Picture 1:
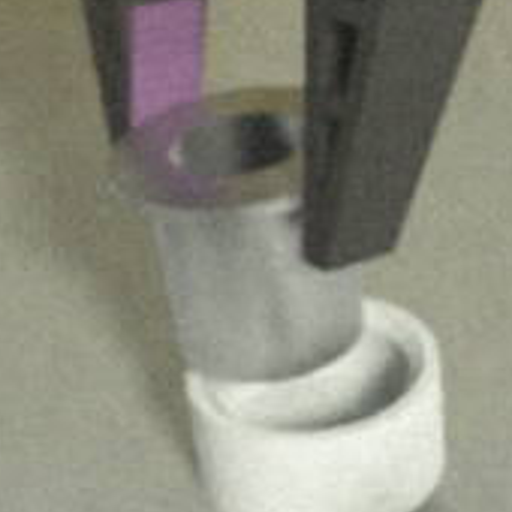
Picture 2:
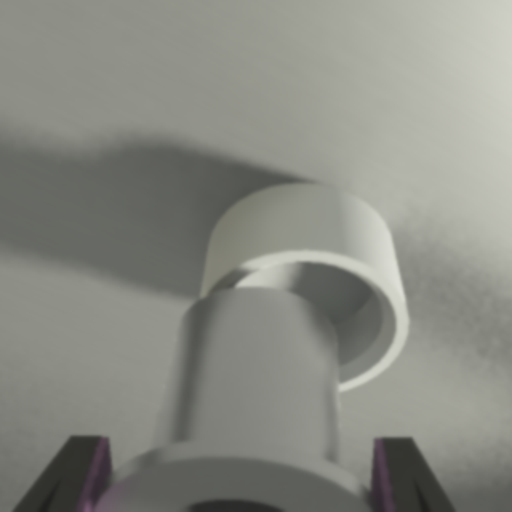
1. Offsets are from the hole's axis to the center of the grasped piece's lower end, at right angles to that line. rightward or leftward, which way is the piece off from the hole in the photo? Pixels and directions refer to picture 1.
leftward

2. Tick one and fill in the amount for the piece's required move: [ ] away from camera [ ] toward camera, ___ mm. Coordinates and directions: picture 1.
Toward camera, 6 mm

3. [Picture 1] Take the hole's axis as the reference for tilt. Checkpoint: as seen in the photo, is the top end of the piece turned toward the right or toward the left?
left
